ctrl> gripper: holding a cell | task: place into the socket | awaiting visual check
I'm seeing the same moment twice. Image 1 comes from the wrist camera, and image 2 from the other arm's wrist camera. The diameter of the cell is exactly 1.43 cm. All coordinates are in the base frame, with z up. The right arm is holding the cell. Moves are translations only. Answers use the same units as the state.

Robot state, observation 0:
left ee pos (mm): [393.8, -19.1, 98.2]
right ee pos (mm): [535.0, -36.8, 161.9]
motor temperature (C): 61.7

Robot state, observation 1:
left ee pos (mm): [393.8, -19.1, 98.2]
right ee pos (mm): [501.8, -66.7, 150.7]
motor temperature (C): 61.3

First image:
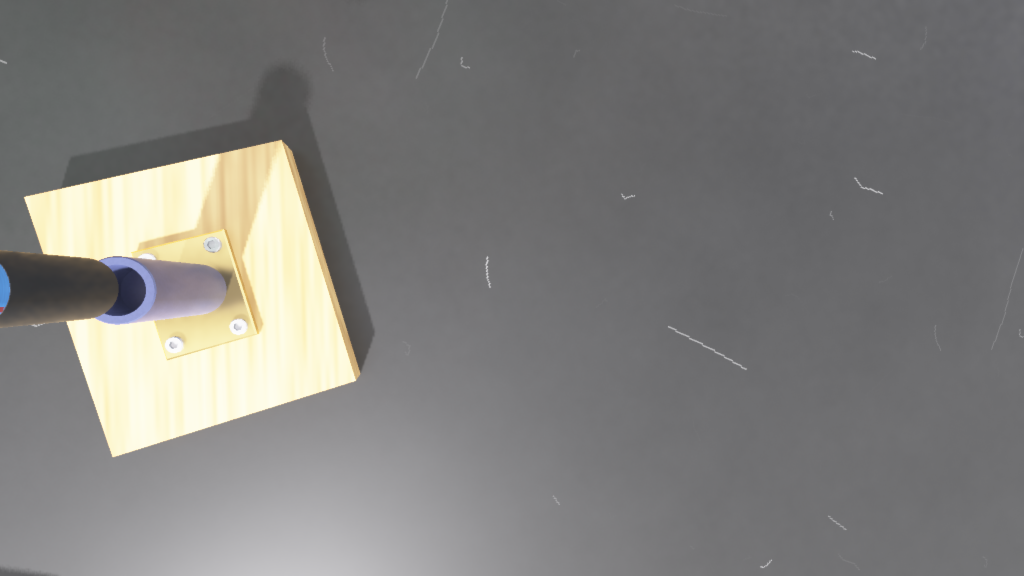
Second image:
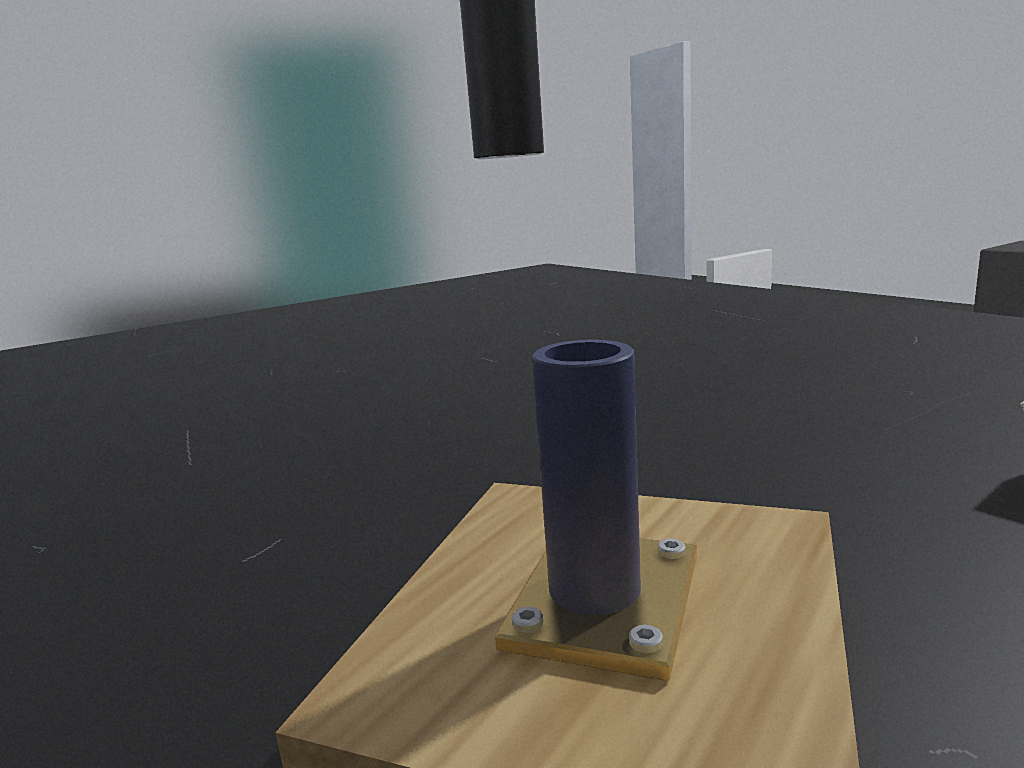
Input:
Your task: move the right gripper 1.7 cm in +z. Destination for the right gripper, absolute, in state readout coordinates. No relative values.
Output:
[501.8, -66.7, 167.7]
